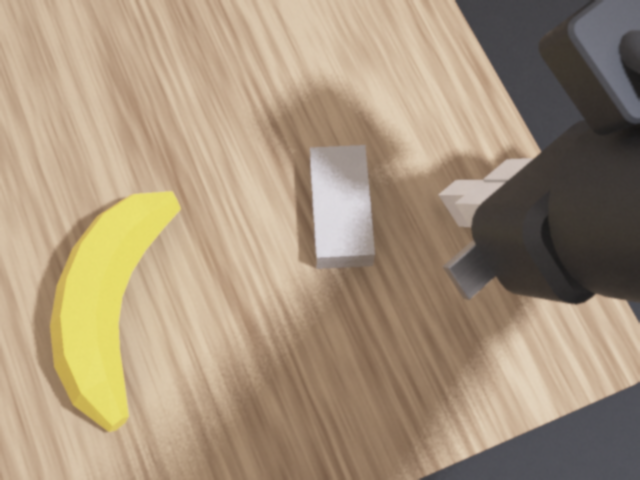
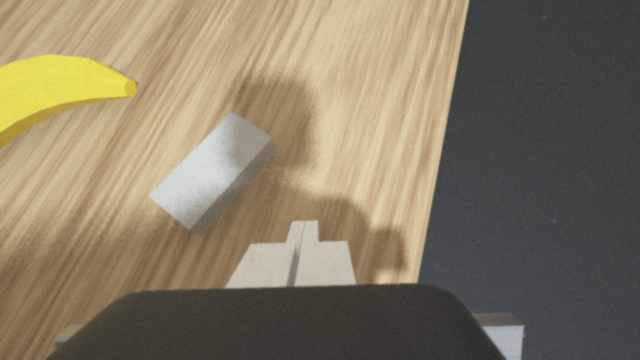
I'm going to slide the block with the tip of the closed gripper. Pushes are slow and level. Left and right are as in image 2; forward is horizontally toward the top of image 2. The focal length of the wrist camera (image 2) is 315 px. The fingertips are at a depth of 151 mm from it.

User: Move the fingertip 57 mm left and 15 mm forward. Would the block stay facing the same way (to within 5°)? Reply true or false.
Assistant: false

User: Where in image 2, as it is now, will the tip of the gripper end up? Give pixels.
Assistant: (193, 211)

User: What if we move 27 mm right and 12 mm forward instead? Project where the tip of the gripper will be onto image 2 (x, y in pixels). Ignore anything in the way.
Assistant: (362, 216)

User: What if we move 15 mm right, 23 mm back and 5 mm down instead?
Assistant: (337, 291)
